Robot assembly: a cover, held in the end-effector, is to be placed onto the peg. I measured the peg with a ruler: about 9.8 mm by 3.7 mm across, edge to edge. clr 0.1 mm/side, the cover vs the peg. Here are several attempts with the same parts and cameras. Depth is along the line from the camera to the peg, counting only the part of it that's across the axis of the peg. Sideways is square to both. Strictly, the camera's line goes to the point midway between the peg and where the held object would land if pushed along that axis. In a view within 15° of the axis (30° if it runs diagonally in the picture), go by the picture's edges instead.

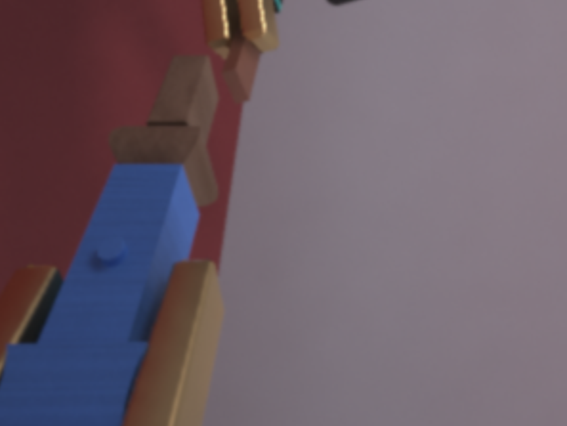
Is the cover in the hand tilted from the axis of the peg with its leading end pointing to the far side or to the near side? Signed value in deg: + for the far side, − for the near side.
-11
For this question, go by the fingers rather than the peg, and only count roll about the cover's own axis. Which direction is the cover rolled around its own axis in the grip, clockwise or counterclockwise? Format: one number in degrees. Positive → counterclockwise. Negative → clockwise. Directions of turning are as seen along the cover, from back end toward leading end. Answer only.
0
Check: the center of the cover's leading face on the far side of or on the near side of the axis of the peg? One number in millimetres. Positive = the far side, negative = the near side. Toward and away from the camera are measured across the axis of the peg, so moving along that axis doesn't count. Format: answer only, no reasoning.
0.0

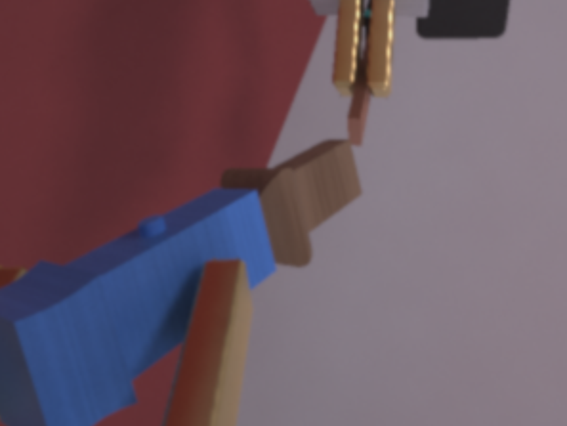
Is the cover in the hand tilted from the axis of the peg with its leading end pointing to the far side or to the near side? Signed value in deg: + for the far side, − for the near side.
11
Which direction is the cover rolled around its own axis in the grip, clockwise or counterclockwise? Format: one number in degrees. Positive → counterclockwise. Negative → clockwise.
15
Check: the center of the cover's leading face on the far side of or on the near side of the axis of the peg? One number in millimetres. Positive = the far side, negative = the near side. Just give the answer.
-3.6

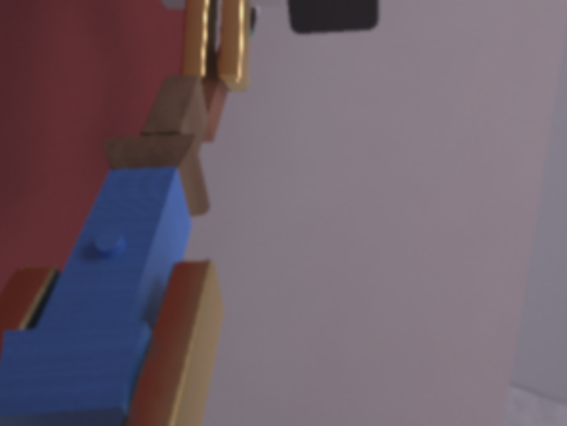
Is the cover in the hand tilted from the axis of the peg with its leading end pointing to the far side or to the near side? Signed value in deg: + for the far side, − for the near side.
-1
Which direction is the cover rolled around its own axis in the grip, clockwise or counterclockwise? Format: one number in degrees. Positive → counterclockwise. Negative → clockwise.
0
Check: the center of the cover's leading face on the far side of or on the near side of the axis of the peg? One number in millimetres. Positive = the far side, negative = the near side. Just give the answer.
-9.1

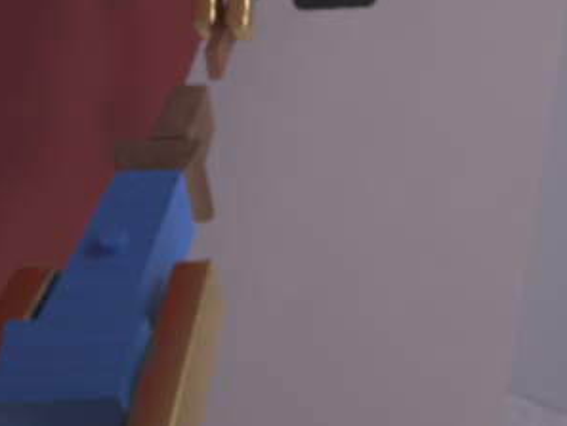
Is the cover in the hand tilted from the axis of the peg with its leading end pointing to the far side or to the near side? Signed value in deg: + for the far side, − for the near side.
0
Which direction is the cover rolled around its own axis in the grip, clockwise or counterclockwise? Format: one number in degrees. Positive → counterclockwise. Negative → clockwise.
0
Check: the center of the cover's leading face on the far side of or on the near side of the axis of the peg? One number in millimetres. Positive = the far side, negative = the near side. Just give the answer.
0.0

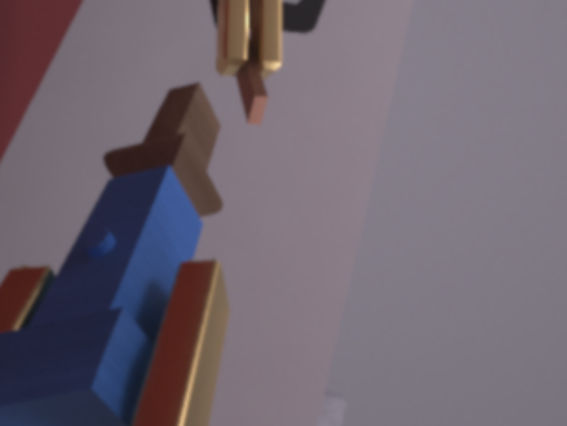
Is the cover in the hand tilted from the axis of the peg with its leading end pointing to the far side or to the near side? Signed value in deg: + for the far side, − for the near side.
5
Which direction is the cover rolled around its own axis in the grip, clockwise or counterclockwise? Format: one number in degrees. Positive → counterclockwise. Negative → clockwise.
14
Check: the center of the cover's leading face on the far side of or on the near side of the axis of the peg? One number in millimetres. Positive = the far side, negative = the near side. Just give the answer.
-8.0

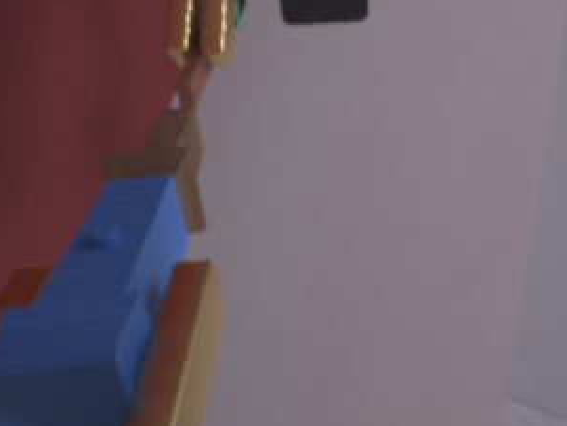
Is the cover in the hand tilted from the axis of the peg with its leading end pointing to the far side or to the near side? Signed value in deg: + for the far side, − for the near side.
8
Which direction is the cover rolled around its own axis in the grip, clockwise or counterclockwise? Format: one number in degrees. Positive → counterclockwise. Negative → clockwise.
4
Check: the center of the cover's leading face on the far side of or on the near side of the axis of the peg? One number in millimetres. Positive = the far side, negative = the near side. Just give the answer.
3.6

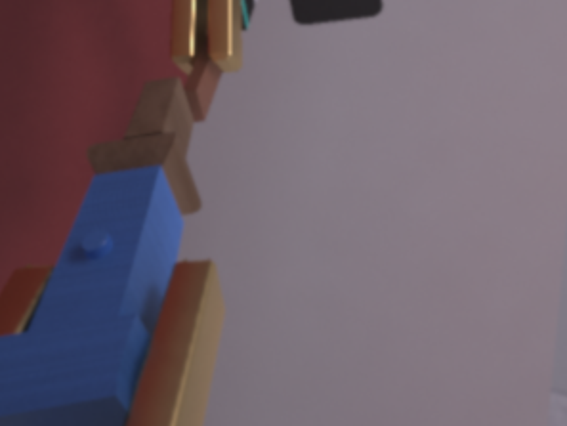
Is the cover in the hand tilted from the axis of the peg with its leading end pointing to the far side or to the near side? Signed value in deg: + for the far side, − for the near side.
0
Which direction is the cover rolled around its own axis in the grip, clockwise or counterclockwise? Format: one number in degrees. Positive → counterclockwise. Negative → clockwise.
5

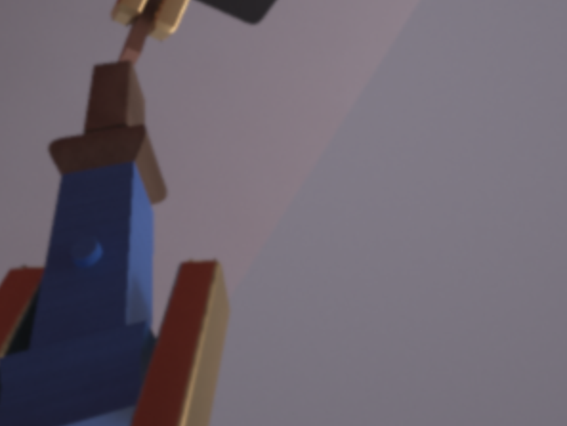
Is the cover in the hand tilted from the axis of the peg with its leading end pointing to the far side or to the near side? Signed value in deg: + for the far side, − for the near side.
-1
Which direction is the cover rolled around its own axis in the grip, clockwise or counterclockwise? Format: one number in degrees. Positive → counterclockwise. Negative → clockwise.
-1
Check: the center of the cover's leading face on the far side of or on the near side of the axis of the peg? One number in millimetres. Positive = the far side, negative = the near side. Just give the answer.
-3.5
